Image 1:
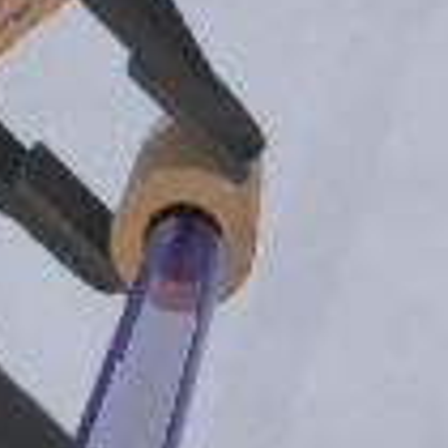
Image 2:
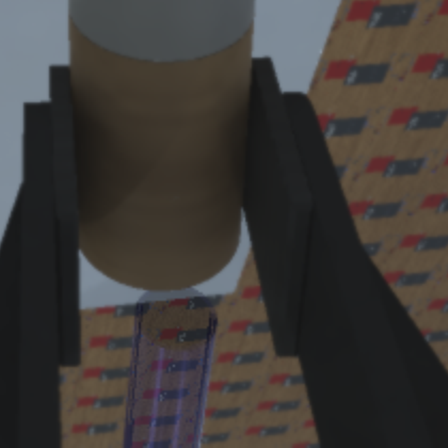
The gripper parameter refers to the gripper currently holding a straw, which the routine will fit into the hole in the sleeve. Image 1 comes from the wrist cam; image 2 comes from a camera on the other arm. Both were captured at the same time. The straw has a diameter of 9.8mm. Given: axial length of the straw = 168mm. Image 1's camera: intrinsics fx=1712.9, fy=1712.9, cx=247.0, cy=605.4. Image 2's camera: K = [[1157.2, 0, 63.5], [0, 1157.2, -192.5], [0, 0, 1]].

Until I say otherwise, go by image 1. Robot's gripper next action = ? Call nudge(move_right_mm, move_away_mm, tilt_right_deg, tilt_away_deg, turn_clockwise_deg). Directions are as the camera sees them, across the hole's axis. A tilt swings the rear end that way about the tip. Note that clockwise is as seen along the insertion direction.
nudge(-0.8, 2.5, 2, -3, 0)
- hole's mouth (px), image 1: [183, 242]
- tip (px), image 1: [186, 255]
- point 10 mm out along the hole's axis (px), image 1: [178, 264]
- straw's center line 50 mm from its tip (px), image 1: [136, 416]
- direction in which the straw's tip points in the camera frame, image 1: [0.07, -0.49, 0.87]
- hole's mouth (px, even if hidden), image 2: [156, 226]
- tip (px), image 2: [176, 316]
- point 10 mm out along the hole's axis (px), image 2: [155, 288]
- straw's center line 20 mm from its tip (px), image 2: [163, 427]
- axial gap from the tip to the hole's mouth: 14.0 mm
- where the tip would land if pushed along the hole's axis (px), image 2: [178, 229]
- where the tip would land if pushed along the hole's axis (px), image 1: [192, 226]
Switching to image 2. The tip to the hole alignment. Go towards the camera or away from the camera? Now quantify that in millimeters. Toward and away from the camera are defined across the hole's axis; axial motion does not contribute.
away, 0.3 mm
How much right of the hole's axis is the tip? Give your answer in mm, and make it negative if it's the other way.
2.6
